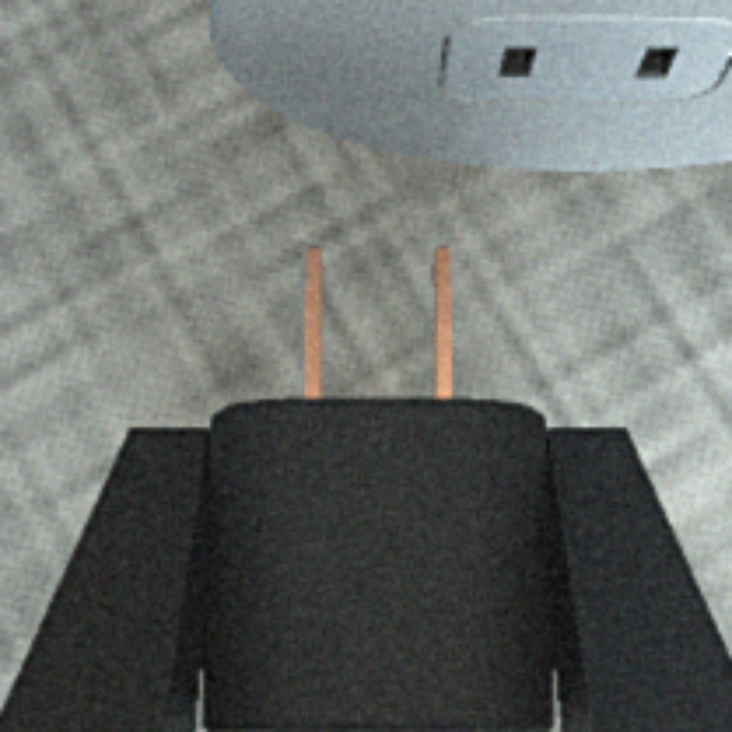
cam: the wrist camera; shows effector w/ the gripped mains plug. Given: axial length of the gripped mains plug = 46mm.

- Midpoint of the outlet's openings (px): (587,62)
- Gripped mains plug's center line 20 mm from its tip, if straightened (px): (378,454)
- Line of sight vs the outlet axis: 69°
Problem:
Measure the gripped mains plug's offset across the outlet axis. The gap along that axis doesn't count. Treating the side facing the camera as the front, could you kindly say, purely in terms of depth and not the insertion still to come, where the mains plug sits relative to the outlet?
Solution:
Behind it
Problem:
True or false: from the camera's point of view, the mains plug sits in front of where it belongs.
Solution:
False
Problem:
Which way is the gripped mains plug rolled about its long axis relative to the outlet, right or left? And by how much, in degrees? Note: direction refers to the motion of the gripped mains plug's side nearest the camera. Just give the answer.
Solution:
Left, 1°
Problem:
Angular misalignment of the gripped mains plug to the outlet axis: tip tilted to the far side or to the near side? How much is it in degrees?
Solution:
Far side, 1°
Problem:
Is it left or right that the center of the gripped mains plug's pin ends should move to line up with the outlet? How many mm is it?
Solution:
Right, 20.3 mm
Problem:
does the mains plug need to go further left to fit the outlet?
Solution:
no
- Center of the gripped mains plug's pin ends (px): (378,254)
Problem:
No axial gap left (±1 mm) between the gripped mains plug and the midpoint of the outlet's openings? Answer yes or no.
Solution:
No
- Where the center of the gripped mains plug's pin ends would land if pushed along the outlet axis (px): (377,137)
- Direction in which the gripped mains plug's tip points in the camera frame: [0.00, -0.95, 0.31]
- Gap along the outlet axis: 12.4 mm
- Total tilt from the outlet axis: 1°
